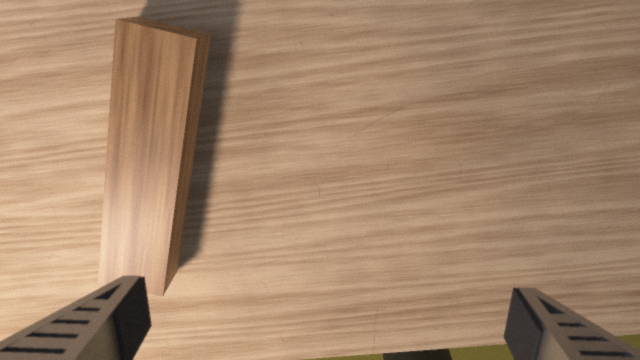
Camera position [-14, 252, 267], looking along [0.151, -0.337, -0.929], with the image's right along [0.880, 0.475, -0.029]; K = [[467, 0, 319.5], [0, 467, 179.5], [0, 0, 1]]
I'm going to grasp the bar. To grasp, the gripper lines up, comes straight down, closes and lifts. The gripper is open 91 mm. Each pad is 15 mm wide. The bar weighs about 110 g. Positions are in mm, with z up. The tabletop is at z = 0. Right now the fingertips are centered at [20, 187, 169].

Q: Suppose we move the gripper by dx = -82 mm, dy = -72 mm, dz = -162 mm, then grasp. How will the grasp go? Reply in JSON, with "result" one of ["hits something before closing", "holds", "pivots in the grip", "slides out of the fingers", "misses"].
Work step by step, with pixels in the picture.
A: Open fingertips: [79, 168] and [229, 172]
Their height above the table: 7 mm
Way in: clear.
The fingers overlap it by 22 mm from their tips.
Width at the pads: 43 mm
Once gripped, the pads press on it about 10° from head-on.
Weight: about 110 g
Center of mass: [151, 164], 6 mm horizontally from the middle of where it's gripped
The pads can hold that.
Answer: {"result": "holds"}
